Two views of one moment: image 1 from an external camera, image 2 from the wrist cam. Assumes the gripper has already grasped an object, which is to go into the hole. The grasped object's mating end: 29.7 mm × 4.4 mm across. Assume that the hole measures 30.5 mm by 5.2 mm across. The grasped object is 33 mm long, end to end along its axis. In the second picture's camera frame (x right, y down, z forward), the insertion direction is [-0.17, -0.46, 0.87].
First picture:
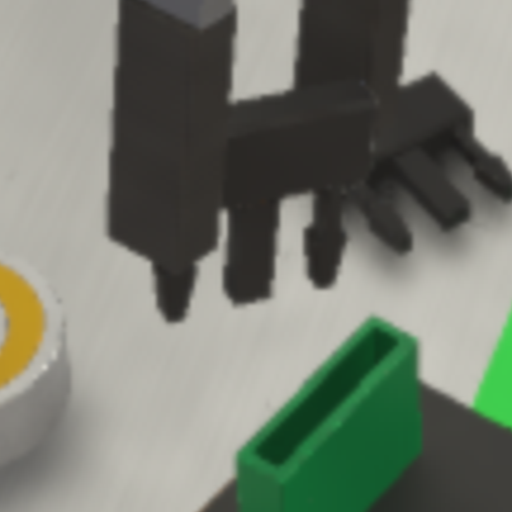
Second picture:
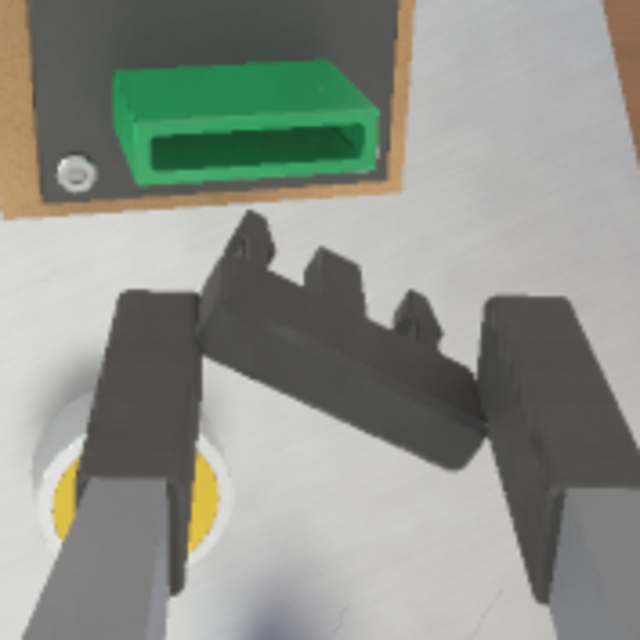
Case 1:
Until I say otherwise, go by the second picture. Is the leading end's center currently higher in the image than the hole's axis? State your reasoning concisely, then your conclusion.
Leading end at (331, 267), hole at (258, 147)
Gap along the axis ≈ 20.7 mm
Pushed straight in, it lands at (293, 210)
Its miss has a component of 65.5 px toward the bottom of the picture
Scale that way ≈ 6.76 px/mm
Offset = 65.5 / 6.76 = 9.7 mm
Answer: No
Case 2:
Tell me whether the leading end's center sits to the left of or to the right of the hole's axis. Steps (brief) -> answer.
Leading end at (331, 267), hole at (258, 147)
Gap along the axis ≈ 20.7 mm
Pushed straight in, it lands at (293, 210)
Its miss has a component of 36.9 px to the right
Scale that way ≈ 6.93 px/mm
Offset = 36.9 / 6.93 = 5.3 mm
Answer: Right
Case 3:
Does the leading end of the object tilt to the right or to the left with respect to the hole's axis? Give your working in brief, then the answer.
Leading end at (331, 267)
30 mm back along its center line: (342, 378)
If it were straight, that would be at (402, 374)
The difference has a component of 58.0 px to the left
At about 8.84 px/mm, that's 58.0 / 8.84 = 6.6 mm
Its rear end leans asin(6.6 / 30) = 13° that way, so its leading end points to the right
Answer: Right
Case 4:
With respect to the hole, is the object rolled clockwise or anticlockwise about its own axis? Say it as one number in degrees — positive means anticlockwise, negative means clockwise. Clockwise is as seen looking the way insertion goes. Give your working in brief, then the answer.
Across its leading end, its midline runs from (239, 222) to (420, 311)
Matched to the hole, that would run from (227, 265) to (435, 268)
So it's rolled about 27° clockwise
Answer: -27
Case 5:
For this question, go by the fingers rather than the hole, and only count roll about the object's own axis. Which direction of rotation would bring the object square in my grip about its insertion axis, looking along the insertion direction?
Counterclockwise
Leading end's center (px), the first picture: (246, 296)
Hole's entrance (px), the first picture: (327, 395)
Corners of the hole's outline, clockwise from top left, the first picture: (374, 325), (402, 340), (278, 468), (250, 452)
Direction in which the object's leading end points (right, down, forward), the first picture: [-0.11, 0.77, 0.62]
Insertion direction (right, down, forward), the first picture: [0.01, 0.65, 0.76]
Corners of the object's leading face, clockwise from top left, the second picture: (247, 207), (429, 297), (411, 324), (231, 236)
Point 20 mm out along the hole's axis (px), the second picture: (292, 197)
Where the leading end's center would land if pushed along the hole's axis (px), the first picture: (254, 388)
